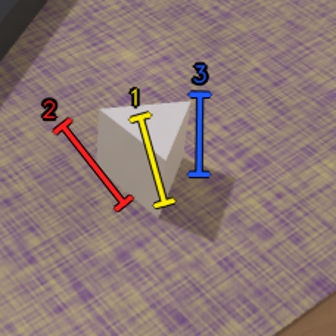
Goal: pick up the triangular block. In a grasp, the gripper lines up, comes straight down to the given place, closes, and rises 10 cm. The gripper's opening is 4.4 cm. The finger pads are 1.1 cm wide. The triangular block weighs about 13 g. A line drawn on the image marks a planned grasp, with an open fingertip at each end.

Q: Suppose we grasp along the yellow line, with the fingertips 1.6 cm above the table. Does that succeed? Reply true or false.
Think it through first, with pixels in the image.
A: Open fingertips: (140, 117) and (164, 203)
Way in: clear.
The fingers overlap it by 1.3 cm from their tips.
Width at the pads: 2.8 cm
Once gripped, the pads press on it head-on.
Weight: about 13 g
Center of mass: (148, 152), 0.5 cm horizontally from the middle of where it's gripped
The pads can hold that.
Answer: true
